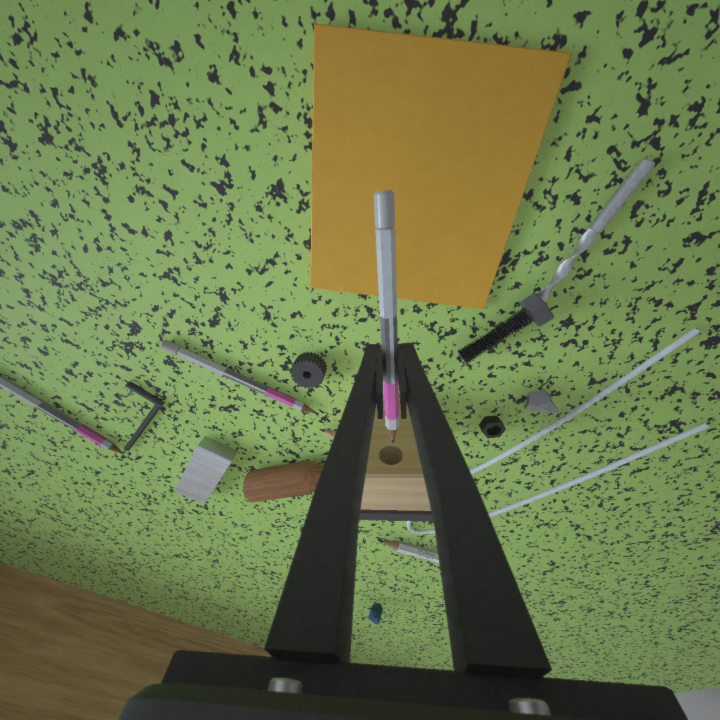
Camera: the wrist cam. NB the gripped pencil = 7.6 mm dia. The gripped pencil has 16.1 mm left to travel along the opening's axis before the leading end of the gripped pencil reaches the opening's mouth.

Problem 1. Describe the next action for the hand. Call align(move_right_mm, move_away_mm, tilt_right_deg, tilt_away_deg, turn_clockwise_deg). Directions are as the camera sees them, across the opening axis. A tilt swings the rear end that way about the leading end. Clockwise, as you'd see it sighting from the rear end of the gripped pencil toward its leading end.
align(-1.6, 5.2, 0, 0, 0)
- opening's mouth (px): (390,454)
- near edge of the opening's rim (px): (391,464)
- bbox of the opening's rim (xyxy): [378, 445, 403, 464]
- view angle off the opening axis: 41°
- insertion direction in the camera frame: [0.08, 0.86, 0.50]
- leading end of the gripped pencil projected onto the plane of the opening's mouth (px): (393,461)
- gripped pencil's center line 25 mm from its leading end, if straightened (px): (391,409)
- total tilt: 0°
